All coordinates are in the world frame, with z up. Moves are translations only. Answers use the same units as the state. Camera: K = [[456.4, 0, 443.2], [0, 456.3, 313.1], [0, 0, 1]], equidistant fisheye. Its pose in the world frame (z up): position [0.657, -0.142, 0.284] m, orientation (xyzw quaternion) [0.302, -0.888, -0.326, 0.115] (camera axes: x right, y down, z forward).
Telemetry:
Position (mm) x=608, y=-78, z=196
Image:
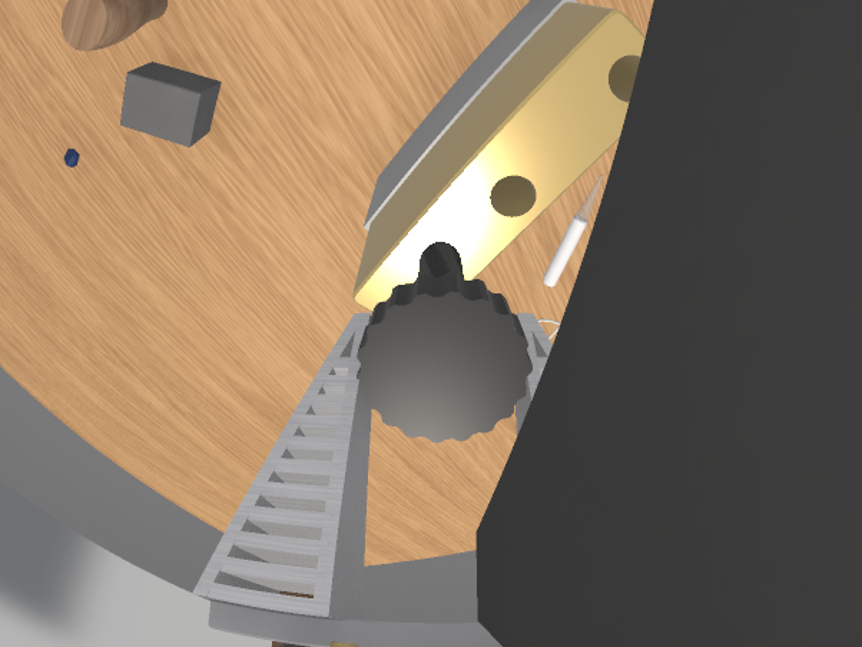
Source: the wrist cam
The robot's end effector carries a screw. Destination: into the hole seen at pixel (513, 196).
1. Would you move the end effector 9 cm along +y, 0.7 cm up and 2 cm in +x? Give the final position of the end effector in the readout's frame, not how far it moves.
x=628, y=12, z=203
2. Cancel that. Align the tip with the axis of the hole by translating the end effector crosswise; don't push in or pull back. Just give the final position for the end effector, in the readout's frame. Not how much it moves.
x=602, y=-114, z=196
